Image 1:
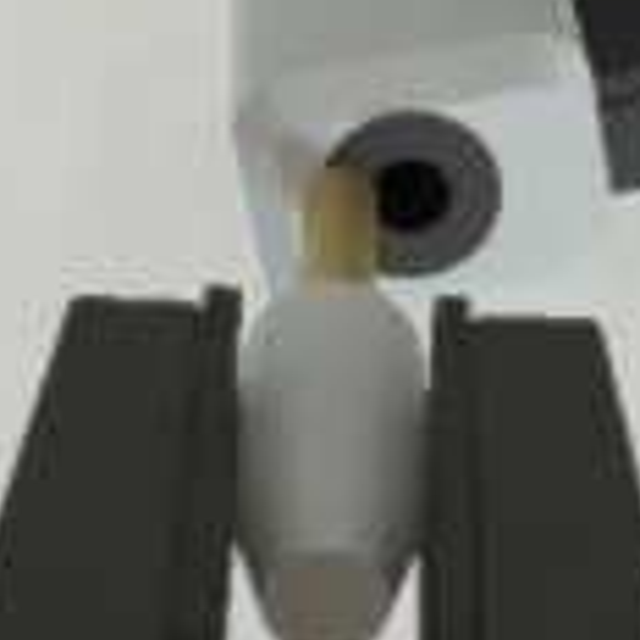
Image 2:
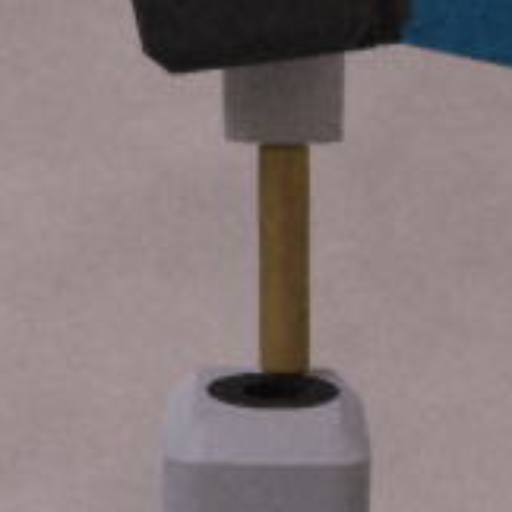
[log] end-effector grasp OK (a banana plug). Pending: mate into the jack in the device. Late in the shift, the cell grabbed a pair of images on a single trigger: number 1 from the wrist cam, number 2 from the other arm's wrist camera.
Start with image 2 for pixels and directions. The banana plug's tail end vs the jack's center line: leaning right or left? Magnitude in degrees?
1° left

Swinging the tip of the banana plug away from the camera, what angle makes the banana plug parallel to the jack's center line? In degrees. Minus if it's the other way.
4

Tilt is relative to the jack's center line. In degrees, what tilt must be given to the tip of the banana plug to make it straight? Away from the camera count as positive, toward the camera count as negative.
+4°

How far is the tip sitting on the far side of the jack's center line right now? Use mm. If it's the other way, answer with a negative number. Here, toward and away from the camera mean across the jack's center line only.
3.9

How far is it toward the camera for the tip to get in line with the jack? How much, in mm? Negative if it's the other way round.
3.9
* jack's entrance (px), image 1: (410, 195)
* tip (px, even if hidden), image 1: (339, 194)
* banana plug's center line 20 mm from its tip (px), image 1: (332, 380)
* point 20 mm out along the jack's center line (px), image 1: (434, 370)
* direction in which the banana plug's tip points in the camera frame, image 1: [-0.04, -0.49, 0.87]
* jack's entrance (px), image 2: (272, 390)
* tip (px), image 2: (284, 374)
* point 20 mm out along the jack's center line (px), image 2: (276, 123)
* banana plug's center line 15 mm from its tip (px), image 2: (283, 180)
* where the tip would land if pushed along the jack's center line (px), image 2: (284, 377)
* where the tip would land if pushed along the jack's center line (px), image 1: (338, 192)

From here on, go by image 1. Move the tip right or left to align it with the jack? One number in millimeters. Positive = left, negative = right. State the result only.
-3.9

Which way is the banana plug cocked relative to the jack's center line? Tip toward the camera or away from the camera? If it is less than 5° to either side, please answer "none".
none
